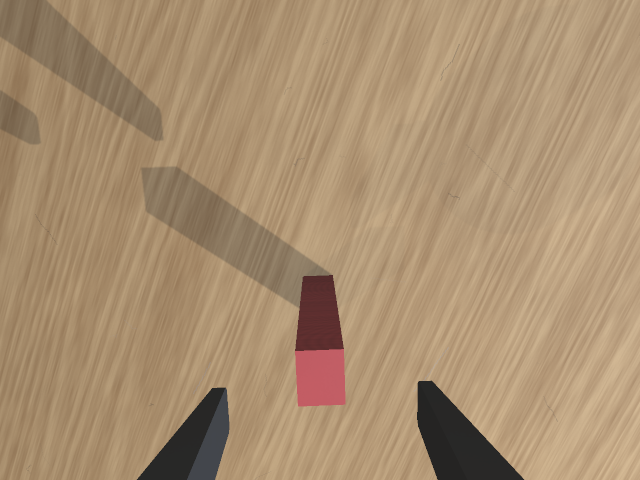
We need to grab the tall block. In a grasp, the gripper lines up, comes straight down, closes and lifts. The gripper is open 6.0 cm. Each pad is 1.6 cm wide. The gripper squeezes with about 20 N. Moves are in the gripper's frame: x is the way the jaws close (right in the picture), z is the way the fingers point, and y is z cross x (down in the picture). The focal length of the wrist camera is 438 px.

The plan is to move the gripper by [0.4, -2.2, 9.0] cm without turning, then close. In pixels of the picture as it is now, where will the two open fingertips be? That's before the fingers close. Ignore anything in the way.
[266, 268] and [384, 264]

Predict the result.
The fingers miss it, and close on air.
